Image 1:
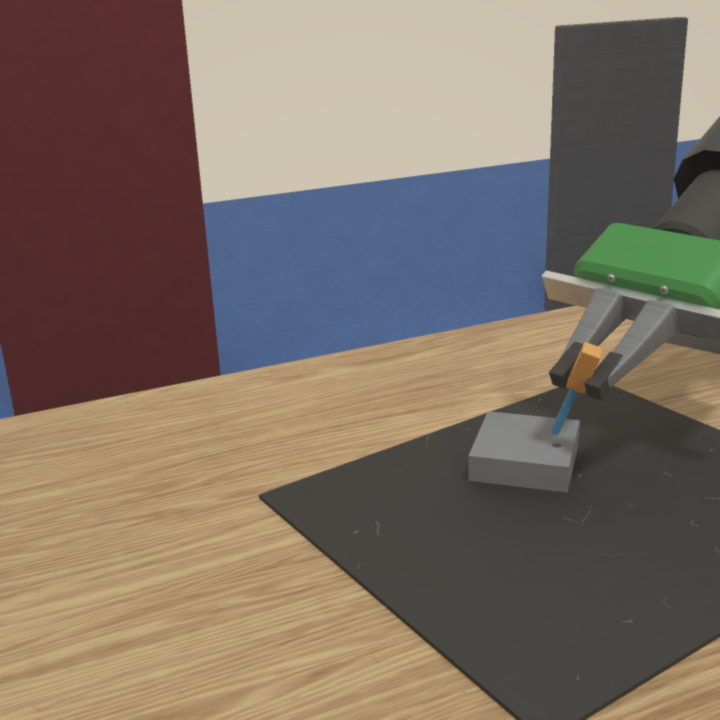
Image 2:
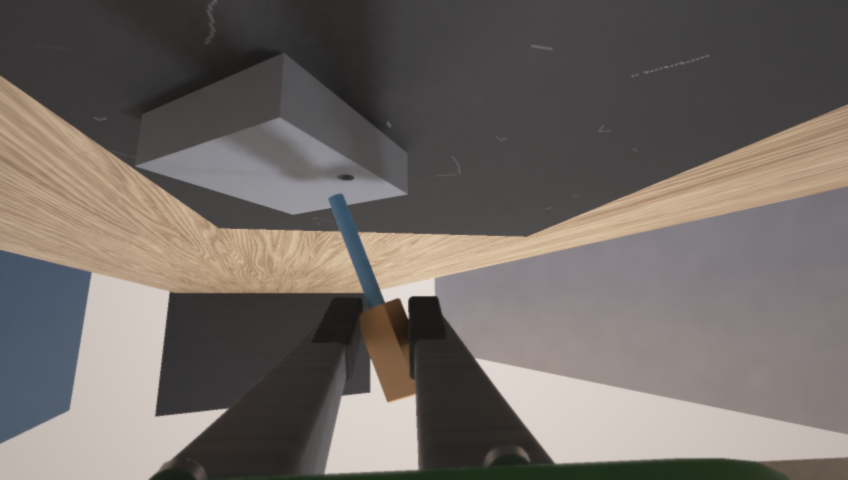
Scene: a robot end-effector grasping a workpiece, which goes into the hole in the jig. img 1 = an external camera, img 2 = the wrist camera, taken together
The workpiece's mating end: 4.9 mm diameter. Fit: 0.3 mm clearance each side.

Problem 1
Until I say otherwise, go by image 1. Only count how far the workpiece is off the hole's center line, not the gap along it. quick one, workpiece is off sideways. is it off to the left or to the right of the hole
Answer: to the left

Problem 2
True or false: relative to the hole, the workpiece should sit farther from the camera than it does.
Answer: False

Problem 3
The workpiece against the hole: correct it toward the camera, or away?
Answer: toward the camera

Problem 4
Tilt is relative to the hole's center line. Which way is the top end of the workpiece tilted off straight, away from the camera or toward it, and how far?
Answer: Toward the camera, 13.4 degrees

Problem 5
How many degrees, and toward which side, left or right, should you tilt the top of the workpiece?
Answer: 16.7 degrees, left
